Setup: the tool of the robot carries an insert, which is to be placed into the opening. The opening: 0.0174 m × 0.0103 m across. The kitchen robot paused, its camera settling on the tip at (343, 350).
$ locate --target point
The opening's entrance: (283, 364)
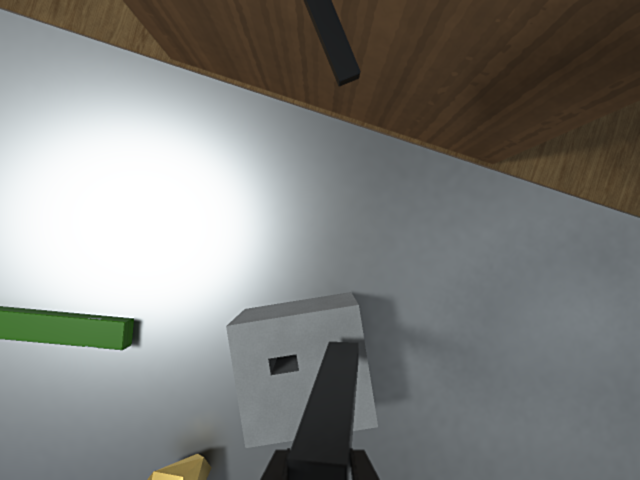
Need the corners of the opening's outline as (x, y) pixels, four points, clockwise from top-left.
(268, 358), (296, 354), (299, 370), (270, 375)
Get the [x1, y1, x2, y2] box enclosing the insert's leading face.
[330, 342, 357, 358]
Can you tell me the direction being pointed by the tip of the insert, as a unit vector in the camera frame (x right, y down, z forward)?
[0.14, -0.03, 0.99]
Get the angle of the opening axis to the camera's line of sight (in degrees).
21
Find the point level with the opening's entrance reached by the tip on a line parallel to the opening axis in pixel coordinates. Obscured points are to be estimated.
(342, 343)
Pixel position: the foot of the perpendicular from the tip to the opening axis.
(281, 372)
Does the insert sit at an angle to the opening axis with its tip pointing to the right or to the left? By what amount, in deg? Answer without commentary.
8 deg right
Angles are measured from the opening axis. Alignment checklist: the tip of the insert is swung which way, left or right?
right
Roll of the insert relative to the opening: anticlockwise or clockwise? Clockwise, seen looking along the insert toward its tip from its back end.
clockwise
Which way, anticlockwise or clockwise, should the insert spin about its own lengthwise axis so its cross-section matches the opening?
anticlockwise
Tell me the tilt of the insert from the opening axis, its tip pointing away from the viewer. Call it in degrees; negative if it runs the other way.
-2
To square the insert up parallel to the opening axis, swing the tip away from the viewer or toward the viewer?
away
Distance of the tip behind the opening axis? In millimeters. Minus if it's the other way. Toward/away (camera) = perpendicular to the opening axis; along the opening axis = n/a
-15
